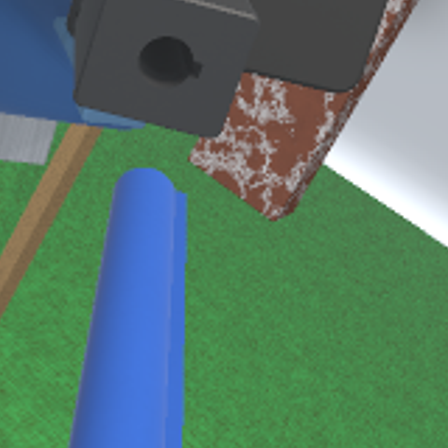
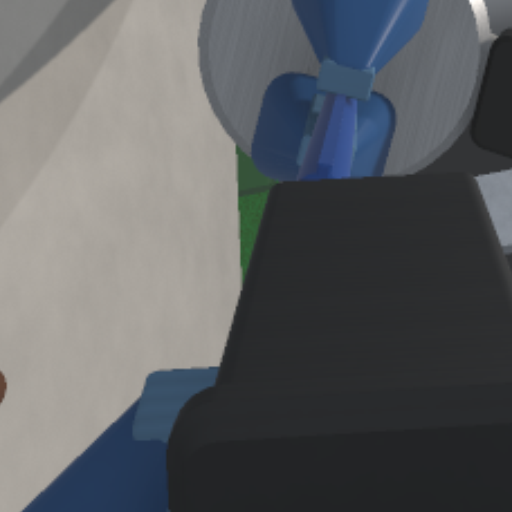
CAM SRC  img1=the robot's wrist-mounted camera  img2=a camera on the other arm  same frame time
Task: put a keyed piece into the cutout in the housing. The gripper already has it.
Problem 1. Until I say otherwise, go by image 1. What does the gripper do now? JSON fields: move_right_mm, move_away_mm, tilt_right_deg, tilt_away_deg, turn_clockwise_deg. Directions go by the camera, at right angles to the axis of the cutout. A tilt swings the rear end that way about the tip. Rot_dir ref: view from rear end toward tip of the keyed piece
{"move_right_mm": 5.4, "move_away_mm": -5.3, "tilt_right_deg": 6, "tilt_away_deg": 4, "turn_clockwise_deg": 13}
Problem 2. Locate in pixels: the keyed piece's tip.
[144, 194]
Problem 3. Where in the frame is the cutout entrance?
[166, 62]
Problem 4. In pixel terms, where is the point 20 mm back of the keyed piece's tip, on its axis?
[133, 299]
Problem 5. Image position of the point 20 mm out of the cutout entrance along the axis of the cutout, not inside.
[180, 130]
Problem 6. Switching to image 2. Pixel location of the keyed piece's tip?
[318, 202]
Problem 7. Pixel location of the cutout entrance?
[377, 288]
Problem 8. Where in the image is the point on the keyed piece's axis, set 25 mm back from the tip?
[329, 151]
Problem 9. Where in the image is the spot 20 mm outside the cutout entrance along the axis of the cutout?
[373, 194]
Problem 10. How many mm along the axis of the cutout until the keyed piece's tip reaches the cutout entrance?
24.1 mm
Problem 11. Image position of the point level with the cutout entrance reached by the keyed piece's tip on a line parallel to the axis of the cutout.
[303, 318]
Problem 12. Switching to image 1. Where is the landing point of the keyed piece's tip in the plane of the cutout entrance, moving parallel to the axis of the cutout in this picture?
[133, 102]
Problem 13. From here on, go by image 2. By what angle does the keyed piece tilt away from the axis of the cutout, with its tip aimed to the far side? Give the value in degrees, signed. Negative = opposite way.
-7.1
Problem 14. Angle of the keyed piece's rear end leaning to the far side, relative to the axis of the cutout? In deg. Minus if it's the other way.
7.1
